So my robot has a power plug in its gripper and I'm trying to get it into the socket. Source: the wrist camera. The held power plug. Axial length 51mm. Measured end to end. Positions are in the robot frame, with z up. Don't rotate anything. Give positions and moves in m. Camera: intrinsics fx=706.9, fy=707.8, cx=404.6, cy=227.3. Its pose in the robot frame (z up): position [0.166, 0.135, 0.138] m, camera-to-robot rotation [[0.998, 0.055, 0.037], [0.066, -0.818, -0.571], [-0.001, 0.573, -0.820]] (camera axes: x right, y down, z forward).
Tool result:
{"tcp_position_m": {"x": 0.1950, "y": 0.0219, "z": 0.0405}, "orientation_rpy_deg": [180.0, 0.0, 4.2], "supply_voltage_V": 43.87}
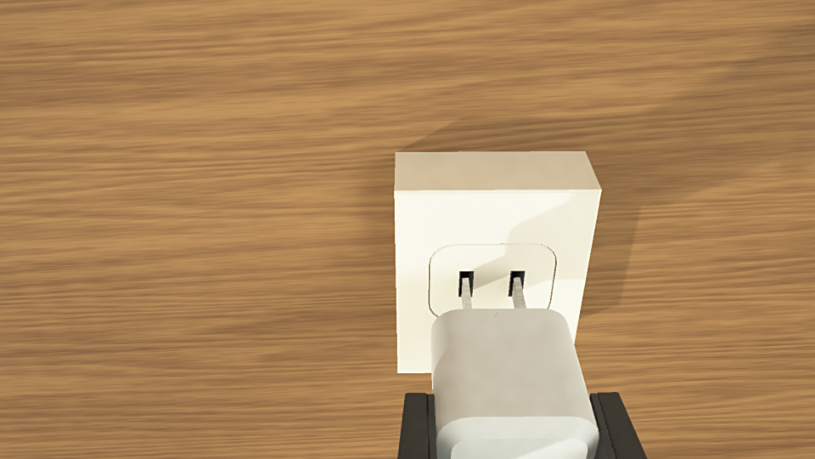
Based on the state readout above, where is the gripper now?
{"x": 0.1950, "y": 0.0219, "z": 0.0405}
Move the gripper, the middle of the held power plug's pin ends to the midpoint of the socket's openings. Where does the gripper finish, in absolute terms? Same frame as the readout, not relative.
{"x": 0.1954, "y": 0.0216, "z": 0.0390}
